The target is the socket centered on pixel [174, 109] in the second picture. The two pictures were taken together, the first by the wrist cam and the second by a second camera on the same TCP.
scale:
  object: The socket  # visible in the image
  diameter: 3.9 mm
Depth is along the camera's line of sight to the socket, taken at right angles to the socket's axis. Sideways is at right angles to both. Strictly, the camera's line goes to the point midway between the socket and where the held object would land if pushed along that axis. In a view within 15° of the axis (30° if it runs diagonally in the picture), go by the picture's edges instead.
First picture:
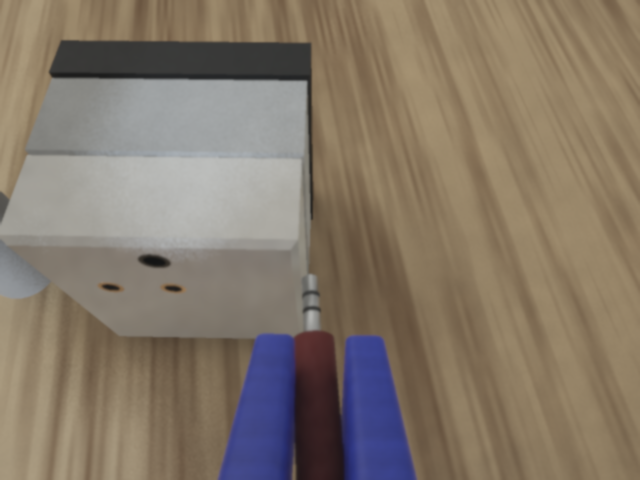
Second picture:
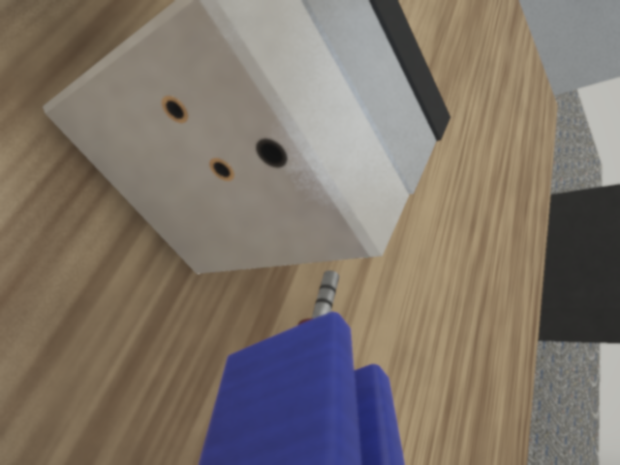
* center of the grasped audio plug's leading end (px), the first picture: [310, 277]
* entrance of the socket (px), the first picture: [111, 287]
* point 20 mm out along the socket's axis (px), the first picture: [89, 379]
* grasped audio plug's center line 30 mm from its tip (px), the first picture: [318, 428]
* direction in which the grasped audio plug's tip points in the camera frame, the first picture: [-0.05, -0.79, 0.62]
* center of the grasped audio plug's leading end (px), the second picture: [331, 273]
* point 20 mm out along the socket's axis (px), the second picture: [98, 179]
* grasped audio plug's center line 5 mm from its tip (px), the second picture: [327, 292]
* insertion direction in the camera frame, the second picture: [0.42, -0.70, 0.58]
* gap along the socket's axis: 0.4 mm
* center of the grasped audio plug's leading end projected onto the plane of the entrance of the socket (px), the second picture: [332, 272]
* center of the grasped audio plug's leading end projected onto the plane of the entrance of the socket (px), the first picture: [310, 275]
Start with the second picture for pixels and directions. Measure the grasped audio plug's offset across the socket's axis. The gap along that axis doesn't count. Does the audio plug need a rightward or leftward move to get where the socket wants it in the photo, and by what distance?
Leftward, 42.9 mm
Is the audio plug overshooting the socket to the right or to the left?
right
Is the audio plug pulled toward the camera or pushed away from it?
pushed
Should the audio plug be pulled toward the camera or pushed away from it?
pulled
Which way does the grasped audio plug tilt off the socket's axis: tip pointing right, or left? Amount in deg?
left, 8°
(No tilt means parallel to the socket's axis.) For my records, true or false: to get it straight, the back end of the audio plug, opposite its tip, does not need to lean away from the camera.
False
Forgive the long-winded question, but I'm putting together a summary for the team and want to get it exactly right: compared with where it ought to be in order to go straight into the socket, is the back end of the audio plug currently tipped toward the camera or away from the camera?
Toward
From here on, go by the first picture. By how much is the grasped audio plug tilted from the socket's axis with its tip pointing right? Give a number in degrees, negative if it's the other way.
-1
